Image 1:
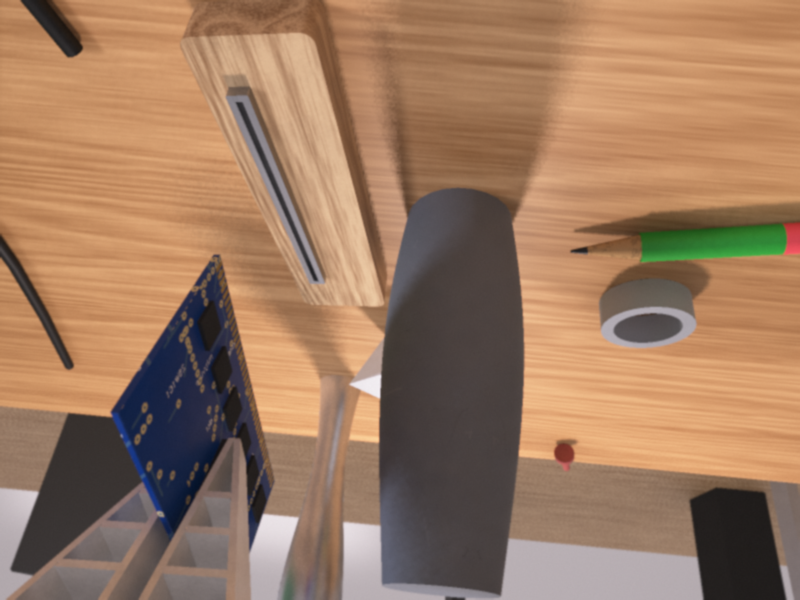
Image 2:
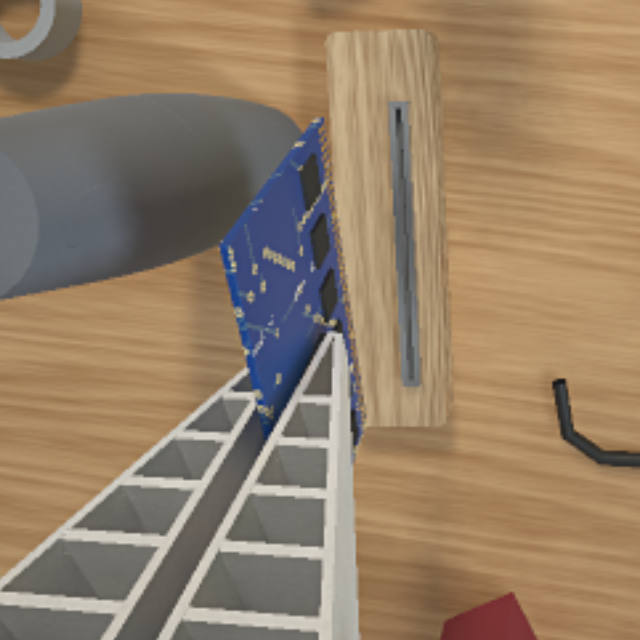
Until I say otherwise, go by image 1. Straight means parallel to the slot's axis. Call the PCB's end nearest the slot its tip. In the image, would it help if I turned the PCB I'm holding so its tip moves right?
No
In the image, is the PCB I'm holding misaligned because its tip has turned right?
Yes
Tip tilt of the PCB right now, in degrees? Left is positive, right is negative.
-9°
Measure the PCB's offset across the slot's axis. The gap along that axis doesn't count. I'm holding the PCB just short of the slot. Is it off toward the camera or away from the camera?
It's off away from the camera.
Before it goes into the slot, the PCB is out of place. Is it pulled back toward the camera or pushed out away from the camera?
Pushed out
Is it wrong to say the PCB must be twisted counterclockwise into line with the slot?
No
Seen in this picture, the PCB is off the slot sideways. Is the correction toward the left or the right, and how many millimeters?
Toward the left, 1.2 mm
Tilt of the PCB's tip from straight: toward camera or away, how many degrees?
Away, 20°
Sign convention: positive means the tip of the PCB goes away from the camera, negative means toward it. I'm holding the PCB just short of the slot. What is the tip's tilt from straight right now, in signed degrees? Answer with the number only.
20
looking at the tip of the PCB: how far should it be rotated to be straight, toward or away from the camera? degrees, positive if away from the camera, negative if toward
-20°
